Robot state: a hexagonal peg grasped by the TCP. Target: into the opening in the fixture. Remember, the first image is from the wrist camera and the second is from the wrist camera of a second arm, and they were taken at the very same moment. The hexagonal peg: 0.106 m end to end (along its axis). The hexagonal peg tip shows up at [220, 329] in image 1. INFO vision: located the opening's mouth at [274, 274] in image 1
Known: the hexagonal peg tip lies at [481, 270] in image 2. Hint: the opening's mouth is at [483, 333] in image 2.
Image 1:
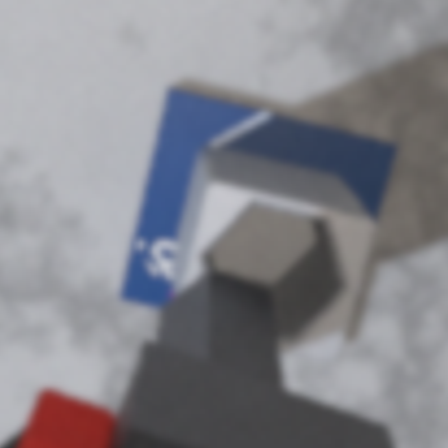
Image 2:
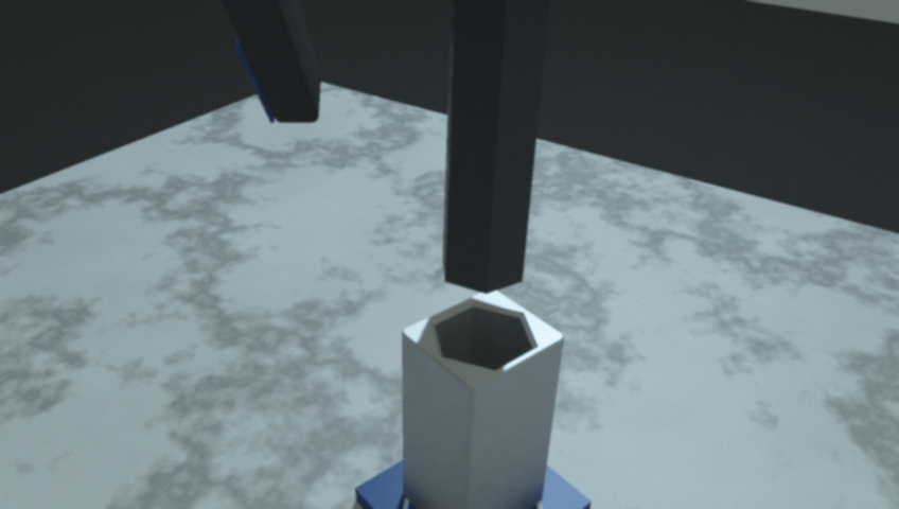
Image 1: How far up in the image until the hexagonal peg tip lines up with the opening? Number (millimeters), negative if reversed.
6.5
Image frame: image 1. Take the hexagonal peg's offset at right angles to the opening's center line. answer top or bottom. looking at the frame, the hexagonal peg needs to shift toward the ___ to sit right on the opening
top
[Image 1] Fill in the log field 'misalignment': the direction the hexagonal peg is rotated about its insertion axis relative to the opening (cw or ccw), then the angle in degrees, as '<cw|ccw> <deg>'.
cw 7
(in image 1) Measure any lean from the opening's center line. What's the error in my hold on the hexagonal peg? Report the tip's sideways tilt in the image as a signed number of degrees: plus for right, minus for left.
2°
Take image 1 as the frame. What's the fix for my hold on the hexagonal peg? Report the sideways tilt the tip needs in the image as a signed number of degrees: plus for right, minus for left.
-2°
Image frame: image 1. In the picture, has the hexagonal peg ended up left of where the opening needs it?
Yes
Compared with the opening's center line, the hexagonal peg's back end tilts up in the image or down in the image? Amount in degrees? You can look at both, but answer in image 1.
1° down
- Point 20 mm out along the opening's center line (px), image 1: [284, 300]
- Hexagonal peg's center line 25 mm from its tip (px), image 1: [221, 373]
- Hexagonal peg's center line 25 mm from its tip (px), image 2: [488, 159]
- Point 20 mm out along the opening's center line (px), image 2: [488, 249]
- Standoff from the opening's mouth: 8.5 mm
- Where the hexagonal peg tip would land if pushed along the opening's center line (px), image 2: [479, 303]
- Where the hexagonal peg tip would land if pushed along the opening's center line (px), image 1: [218, 316]
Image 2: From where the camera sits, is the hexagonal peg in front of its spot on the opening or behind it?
behind
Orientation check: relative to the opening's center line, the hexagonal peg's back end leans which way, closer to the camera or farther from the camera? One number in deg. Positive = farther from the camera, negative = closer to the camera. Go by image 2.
2
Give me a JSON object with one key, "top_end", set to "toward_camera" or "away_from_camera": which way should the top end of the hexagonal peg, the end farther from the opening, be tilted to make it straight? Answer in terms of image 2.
{"top_end": "toward_camera"}
